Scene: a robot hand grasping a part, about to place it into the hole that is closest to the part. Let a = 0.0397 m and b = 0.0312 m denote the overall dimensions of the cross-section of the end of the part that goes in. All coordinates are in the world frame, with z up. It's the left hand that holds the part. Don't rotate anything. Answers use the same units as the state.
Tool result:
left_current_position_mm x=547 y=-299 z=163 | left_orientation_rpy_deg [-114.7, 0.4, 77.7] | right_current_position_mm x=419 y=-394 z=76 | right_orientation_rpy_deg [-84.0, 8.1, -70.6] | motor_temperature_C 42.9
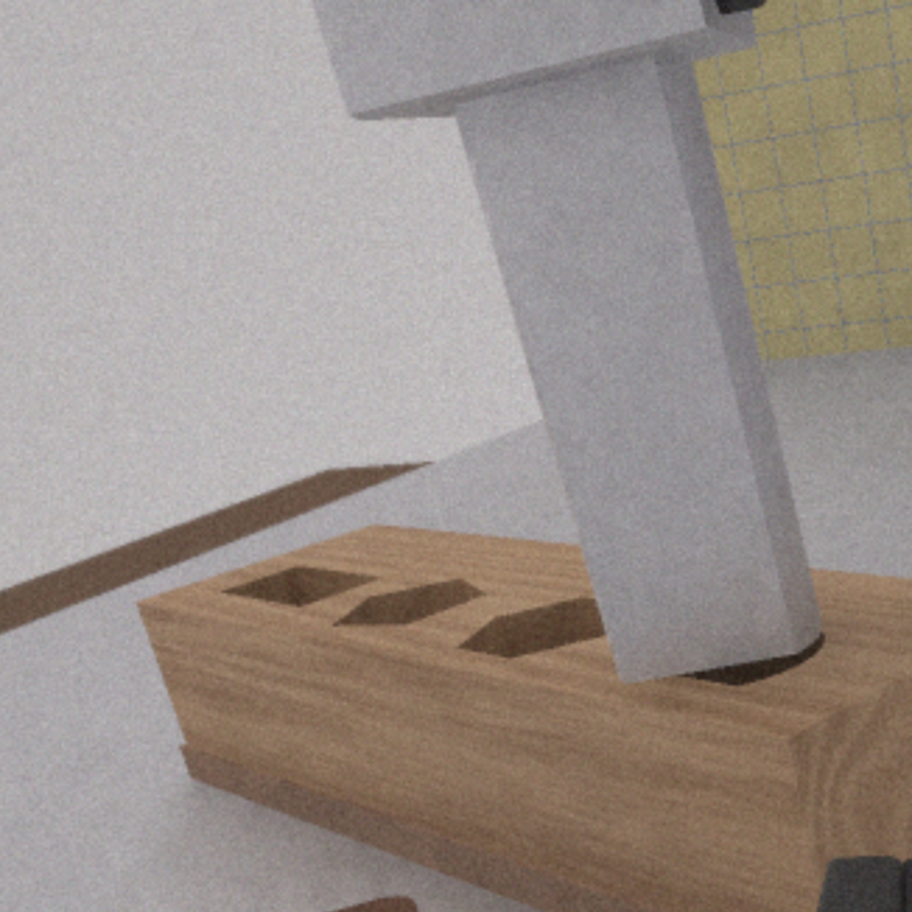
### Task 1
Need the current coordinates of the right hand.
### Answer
x=419 y=-394 z=76
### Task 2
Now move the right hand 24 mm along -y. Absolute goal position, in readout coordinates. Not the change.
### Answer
x=419 y=-418 z=76
